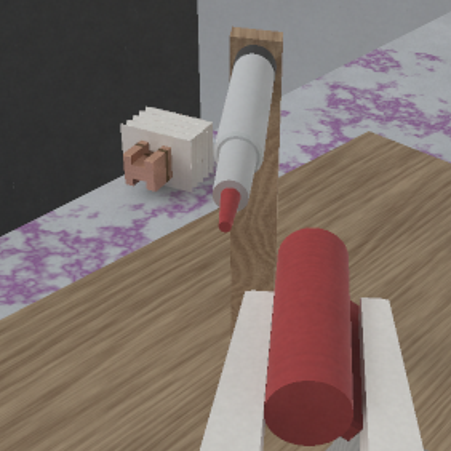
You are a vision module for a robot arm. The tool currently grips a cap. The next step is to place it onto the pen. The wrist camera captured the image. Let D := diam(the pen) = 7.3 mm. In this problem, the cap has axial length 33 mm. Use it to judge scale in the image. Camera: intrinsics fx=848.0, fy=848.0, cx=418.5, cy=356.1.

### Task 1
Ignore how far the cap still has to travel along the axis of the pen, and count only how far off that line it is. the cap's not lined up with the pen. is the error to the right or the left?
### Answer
to the right

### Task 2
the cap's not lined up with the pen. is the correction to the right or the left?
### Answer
to the left

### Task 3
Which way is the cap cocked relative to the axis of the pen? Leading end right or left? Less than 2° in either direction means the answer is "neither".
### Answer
neither

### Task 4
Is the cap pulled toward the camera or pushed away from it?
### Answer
pulled

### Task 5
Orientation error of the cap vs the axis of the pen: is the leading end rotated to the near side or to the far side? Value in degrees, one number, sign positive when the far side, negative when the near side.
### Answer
0
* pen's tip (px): (224, 227)
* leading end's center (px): (313, 257)
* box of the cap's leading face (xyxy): [277, 226, 348, 286]
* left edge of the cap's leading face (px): (278, 252)
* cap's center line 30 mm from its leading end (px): (309, 394)
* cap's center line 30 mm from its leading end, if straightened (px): (309, 394)
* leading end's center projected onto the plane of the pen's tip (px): (315, 176)
